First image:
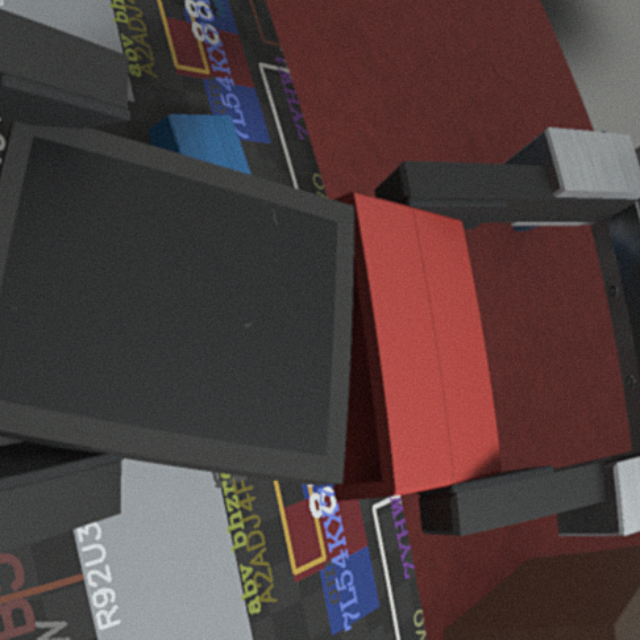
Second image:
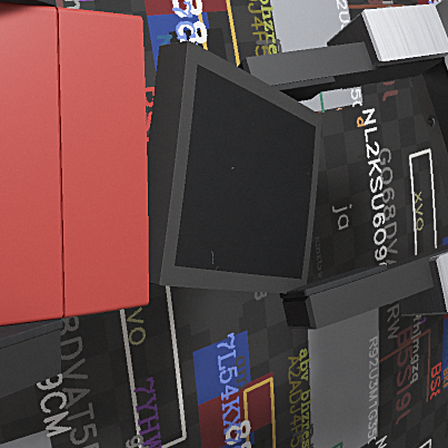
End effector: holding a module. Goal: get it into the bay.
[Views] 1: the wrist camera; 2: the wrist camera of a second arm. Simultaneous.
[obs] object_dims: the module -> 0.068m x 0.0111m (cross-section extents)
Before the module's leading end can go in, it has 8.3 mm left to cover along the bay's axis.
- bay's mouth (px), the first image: (347, 346)
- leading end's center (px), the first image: (338, 342)
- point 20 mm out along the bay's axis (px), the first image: (290, 343)
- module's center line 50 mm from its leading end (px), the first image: (141, 298)
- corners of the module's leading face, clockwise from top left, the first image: (330, 222), (354, 206), (342, 483), (316, 485)
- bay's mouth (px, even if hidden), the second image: (126, 161)
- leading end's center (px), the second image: (160, 159)
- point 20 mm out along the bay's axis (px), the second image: (184, 159)
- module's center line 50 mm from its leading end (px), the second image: (255, 188)
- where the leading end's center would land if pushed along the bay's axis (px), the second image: (135, 159)
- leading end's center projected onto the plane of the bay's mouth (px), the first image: (360, 343)

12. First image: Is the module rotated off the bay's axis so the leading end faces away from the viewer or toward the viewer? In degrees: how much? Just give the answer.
toward, 16.1°

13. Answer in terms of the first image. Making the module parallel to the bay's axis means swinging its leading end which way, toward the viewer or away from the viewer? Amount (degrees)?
away, 16.1°

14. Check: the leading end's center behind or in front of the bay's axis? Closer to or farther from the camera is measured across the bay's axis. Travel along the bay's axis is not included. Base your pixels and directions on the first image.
in front

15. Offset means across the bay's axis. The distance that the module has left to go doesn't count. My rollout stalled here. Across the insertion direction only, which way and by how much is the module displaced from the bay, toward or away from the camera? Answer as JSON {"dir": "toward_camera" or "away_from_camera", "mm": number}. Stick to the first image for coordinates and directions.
{"dir": "toward_camera", "mm": 4.5}

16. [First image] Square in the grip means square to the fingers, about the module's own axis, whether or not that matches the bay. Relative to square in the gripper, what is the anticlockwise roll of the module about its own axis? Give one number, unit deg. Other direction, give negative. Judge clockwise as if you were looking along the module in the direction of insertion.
16.9

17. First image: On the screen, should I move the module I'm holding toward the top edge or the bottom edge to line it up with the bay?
bottom

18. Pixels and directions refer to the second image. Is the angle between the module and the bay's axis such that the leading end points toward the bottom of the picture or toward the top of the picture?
up

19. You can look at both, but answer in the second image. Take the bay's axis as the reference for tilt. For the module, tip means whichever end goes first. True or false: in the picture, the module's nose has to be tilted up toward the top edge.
False
